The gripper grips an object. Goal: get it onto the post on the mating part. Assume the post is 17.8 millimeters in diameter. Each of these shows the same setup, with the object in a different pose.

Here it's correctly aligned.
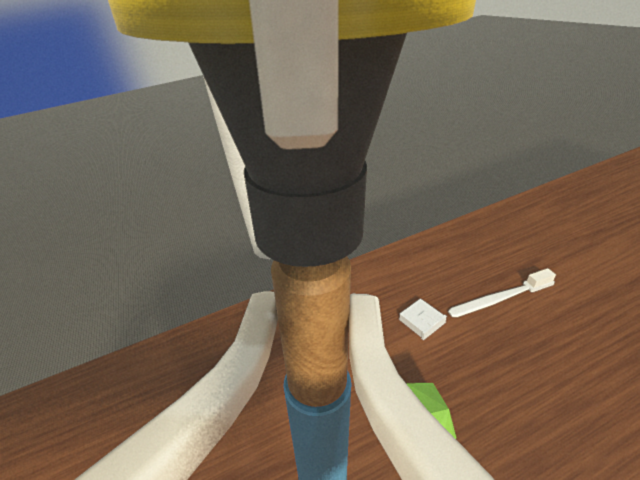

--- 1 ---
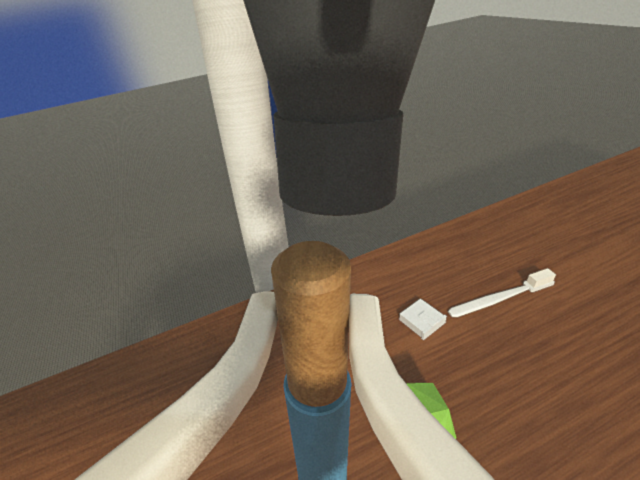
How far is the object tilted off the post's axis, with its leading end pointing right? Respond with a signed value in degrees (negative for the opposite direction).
-1
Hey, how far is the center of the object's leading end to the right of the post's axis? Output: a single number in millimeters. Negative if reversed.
5.8

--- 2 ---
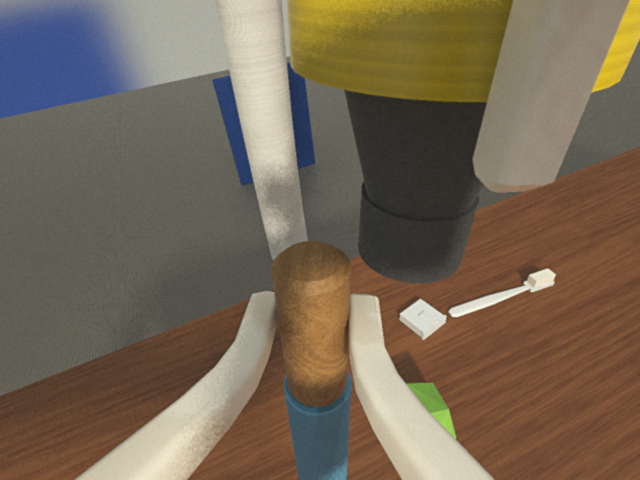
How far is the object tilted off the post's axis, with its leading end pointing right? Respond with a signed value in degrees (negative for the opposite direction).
0
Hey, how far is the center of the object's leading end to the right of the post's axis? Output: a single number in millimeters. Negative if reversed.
21.2

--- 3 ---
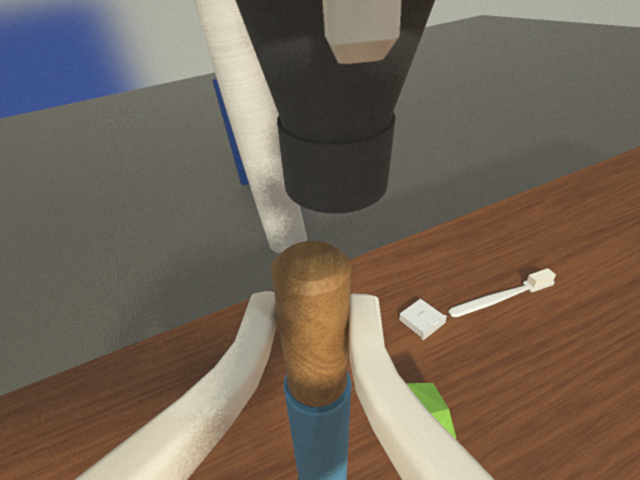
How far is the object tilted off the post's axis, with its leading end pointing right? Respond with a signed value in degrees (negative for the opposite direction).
0
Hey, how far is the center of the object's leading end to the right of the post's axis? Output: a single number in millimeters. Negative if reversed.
5.9

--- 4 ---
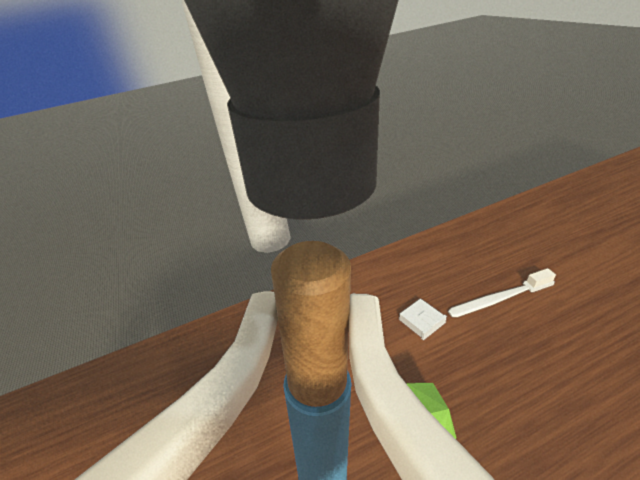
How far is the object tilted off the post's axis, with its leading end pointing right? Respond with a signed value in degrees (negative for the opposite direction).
2
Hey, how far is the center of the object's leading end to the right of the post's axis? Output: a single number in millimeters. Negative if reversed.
0.9

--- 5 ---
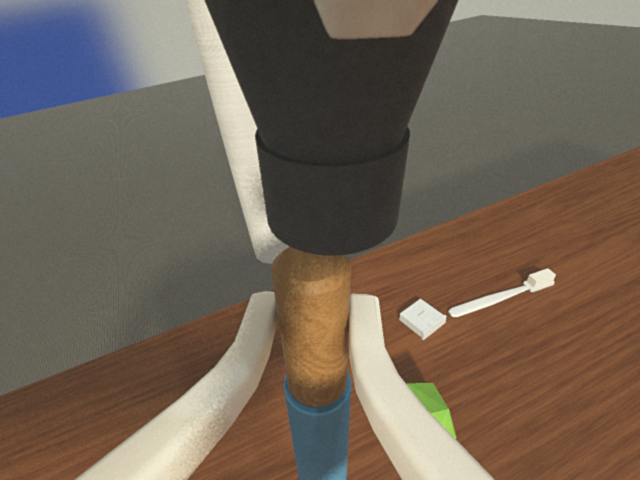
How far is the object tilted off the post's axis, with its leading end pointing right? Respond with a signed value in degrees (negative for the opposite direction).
0
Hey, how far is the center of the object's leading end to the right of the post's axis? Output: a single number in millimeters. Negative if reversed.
4.4

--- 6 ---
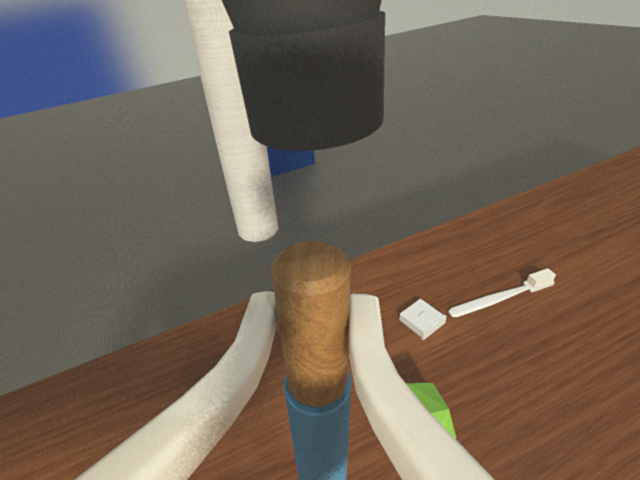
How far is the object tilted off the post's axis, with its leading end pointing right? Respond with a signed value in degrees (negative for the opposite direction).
4
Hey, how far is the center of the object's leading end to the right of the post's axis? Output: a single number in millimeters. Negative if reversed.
2.3

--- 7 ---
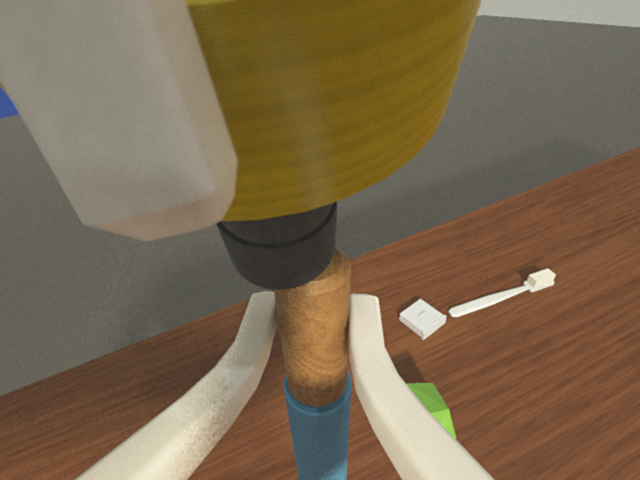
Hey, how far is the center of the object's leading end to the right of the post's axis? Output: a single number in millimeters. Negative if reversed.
-5.6
